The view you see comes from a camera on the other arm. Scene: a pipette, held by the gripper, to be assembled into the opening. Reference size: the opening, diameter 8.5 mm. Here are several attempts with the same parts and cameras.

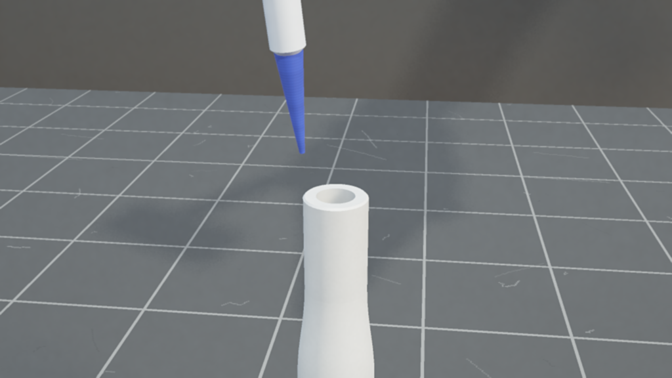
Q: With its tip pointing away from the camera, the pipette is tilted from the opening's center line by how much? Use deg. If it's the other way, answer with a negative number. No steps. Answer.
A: +7
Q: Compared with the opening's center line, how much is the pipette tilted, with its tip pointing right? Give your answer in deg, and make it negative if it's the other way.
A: +6
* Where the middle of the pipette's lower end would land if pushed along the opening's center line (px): (303, 203)

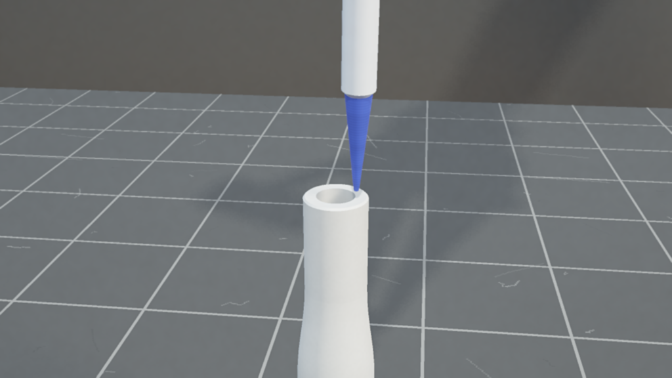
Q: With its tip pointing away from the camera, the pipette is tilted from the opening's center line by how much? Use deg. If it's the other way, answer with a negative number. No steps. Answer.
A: +6
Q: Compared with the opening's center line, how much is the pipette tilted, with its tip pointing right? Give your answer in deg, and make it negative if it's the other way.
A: -1
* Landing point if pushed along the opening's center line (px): (356, 199)
